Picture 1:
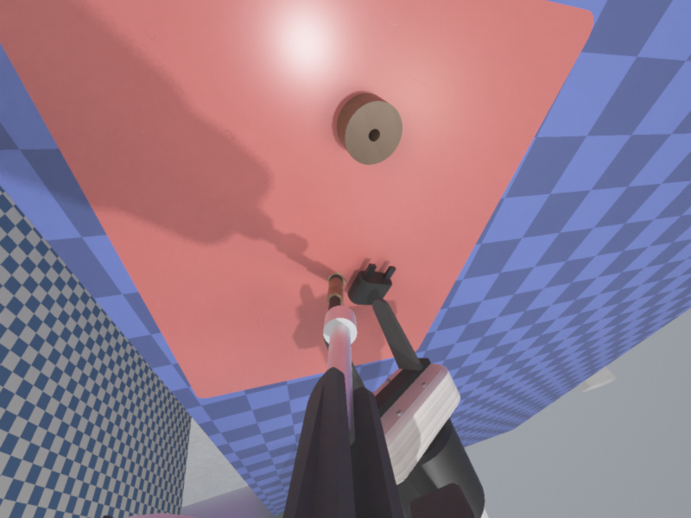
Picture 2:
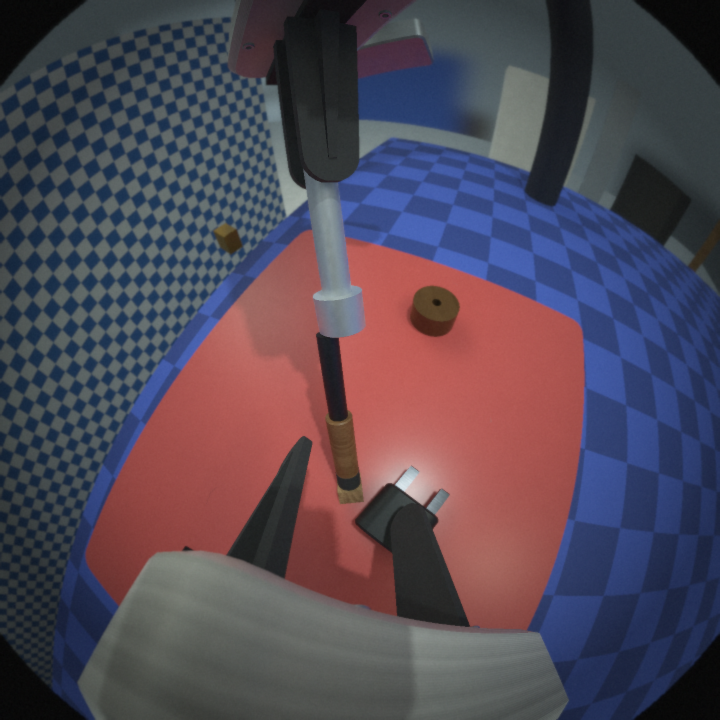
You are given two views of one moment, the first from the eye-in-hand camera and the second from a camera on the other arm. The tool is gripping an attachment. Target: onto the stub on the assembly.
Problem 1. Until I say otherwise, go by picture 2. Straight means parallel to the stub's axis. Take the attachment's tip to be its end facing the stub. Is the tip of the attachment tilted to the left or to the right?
The tip is tilted to the right.
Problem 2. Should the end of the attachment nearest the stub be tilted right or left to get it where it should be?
left
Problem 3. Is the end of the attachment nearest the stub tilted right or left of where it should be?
right
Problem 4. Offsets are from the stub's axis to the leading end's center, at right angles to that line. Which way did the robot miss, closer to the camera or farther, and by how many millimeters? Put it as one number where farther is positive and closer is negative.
+2.4 mm
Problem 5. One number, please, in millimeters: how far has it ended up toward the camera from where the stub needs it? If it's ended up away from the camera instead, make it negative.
-2.4 mm
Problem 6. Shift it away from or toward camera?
Toward
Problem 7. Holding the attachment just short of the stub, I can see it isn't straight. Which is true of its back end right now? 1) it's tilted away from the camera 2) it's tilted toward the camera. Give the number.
2
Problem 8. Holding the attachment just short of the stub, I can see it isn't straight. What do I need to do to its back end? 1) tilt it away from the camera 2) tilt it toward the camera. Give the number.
1
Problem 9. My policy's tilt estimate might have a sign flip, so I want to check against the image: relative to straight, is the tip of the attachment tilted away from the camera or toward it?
The tip is tilted away from the camera.
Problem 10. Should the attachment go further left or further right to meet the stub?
left
